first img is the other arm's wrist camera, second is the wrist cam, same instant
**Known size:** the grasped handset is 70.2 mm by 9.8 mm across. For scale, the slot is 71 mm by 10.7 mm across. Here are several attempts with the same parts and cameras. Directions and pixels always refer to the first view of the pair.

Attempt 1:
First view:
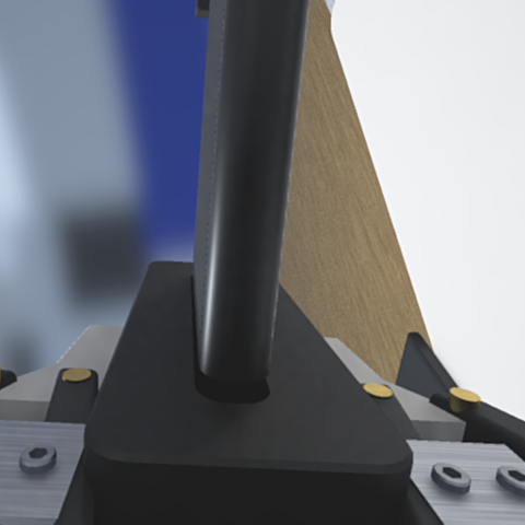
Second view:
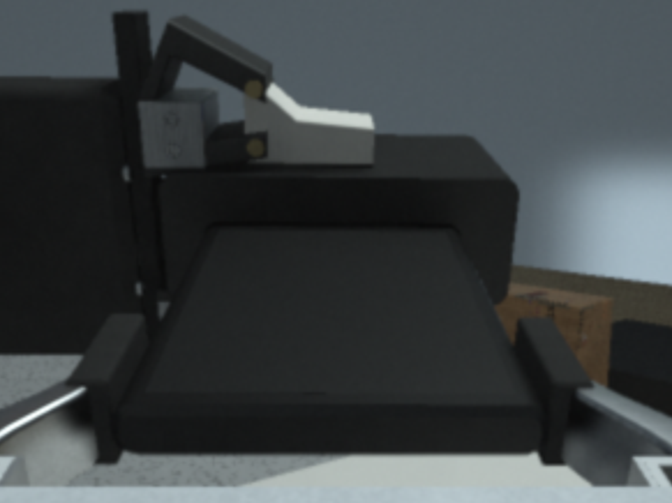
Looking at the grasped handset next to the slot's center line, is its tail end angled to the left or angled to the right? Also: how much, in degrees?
0.0°

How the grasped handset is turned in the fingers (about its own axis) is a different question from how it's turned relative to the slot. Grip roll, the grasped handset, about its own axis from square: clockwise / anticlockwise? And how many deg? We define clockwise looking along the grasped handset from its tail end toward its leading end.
0.0°

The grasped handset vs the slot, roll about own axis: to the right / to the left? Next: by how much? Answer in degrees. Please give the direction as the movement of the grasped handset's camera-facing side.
0.0°

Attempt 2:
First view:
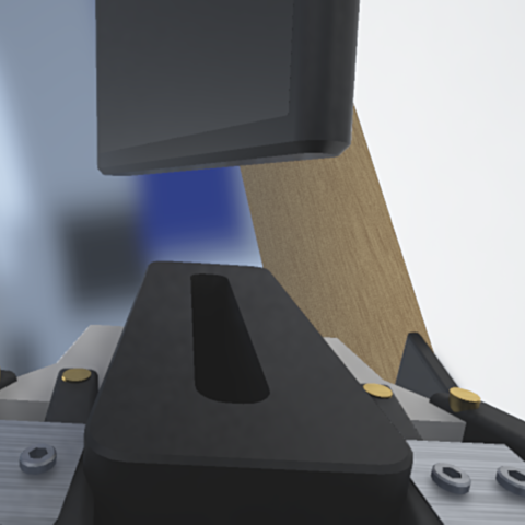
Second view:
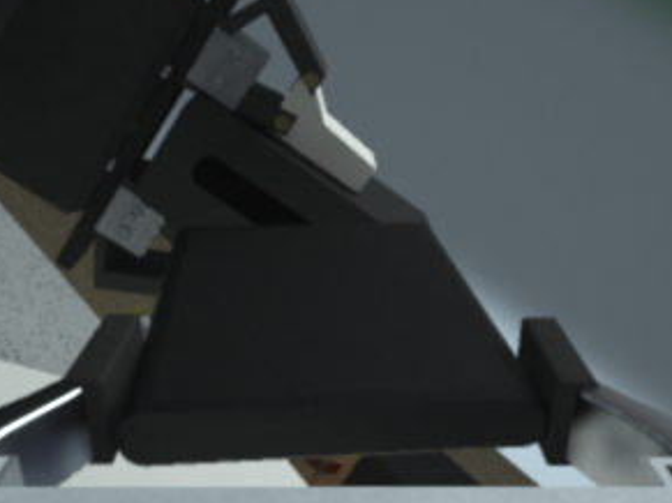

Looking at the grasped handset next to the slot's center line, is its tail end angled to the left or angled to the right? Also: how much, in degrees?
Left, 2.8°

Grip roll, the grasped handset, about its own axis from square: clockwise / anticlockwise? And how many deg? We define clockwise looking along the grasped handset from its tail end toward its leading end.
0.0°

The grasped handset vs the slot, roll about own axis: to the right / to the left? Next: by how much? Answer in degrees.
Right, 34.9°

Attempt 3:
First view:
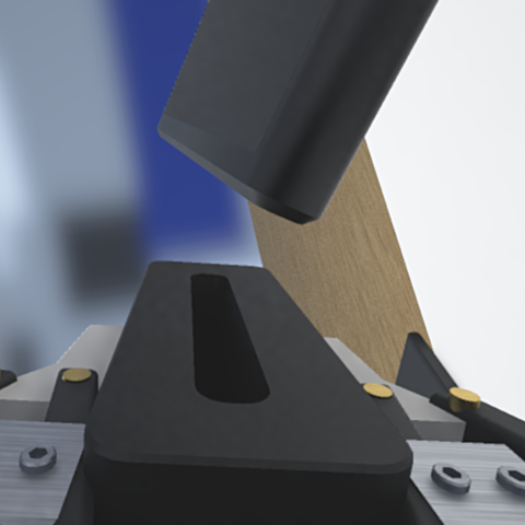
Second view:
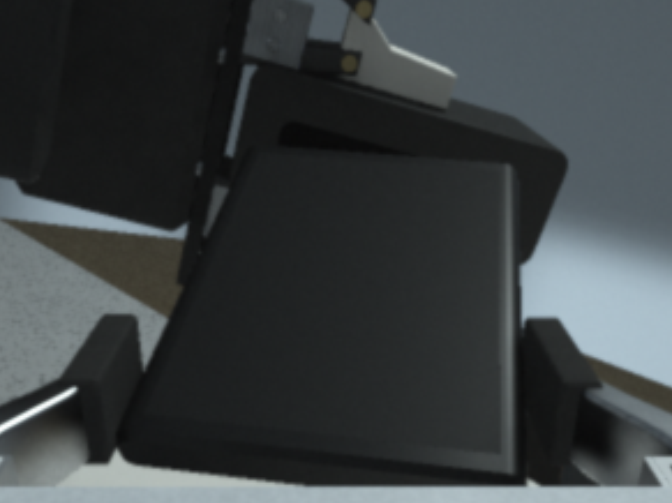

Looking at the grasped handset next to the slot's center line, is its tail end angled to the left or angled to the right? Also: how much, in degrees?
Right, 20.8°

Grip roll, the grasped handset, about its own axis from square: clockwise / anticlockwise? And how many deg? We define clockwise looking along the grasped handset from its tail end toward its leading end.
Anticlockwise, 1.0°

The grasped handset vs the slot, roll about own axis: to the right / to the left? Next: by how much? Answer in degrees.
Right, 14.6°

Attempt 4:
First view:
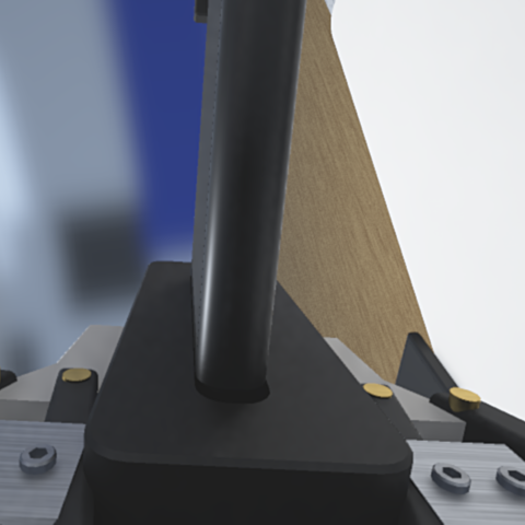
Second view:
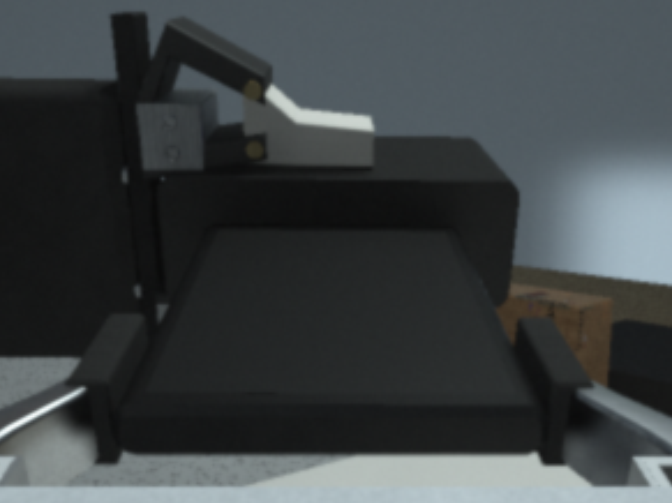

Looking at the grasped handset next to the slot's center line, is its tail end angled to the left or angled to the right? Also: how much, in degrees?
Right, 0.1°

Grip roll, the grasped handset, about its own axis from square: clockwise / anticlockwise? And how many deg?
0.0°

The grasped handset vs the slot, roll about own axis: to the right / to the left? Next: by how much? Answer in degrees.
0.0°

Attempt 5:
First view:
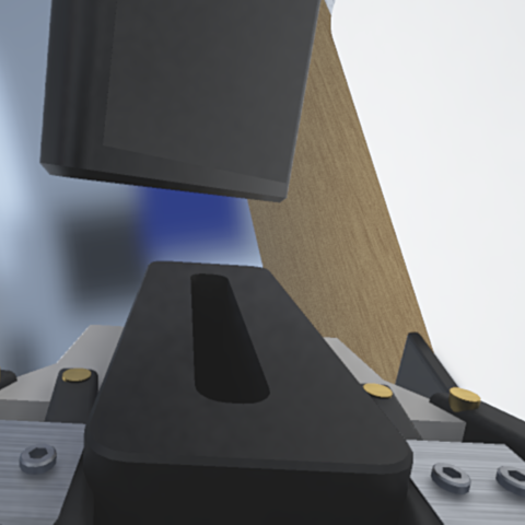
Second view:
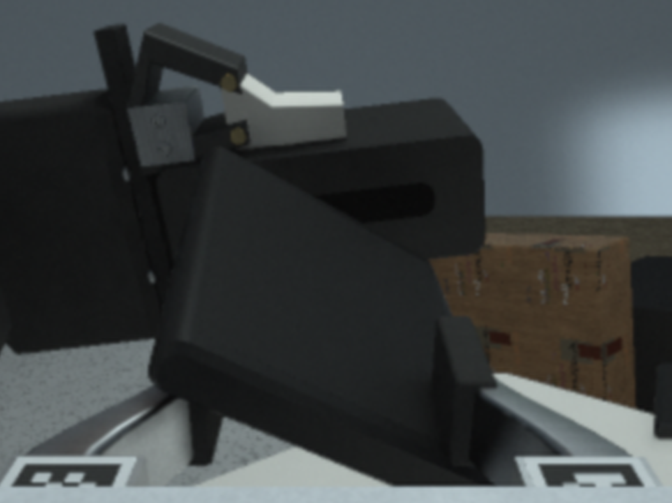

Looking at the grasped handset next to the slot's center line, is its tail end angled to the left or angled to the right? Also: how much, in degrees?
Right, 4.1°

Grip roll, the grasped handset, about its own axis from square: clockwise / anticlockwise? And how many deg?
Clockwise, 30.7°

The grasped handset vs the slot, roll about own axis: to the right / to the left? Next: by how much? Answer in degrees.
Left, 37.7°
